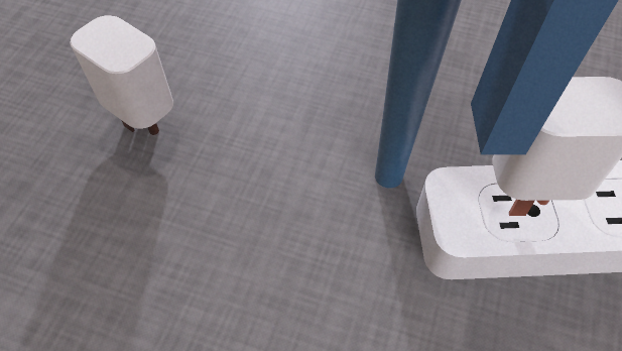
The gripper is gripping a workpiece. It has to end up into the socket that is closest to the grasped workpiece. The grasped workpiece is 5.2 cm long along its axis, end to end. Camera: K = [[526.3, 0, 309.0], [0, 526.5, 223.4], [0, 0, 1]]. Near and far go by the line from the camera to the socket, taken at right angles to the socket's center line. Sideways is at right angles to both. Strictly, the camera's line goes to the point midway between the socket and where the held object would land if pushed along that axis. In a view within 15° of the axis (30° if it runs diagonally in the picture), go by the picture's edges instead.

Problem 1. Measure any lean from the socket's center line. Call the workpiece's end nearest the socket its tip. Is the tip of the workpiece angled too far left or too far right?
Too far right
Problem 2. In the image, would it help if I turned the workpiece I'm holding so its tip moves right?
No
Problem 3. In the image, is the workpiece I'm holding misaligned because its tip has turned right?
Yes
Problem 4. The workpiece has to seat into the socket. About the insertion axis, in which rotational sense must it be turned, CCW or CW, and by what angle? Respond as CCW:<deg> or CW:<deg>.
CCW:3
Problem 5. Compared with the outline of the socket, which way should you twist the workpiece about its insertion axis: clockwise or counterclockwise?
Twist it counterclockwise.
